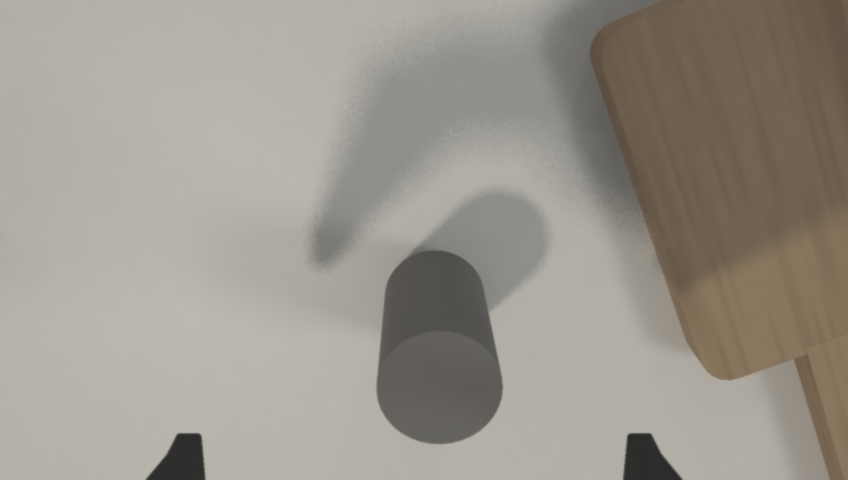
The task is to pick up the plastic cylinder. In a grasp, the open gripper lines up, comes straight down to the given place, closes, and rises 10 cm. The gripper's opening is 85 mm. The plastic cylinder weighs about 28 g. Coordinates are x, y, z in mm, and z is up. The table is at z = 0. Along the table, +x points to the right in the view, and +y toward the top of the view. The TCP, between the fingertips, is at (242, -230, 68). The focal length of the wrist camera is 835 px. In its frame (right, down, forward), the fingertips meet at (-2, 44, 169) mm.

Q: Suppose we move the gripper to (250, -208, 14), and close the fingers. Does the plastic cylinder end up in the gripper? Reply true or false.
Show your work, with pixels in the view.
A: Open fingertips: (278, 263) and (609, 264)
Their height above the table: 14 mm
Way in: clear.
The fingers overlap it by 39 mm from their tips.
They only catch its edge, so the first finger pushes it aside.
Answer: false

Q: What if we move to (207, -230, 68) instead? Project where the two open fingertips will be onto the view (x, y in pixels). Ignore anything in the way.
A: (31, 457) and (453, 457)

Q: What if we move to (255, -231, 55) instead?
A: (280, 429) and (669, 429)

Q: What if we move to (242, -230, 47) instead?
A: (226, 404) and (602, 404)

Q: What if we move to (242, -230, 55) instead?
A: (218, 422) and (610, 422)

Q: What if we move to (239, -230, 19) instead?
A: (240, 349) and (569, 350)

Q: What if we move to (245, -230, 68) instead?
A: (220, 456) and (640, 456)

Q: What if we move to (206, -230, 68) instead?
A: (26, 457) and (447, 457)
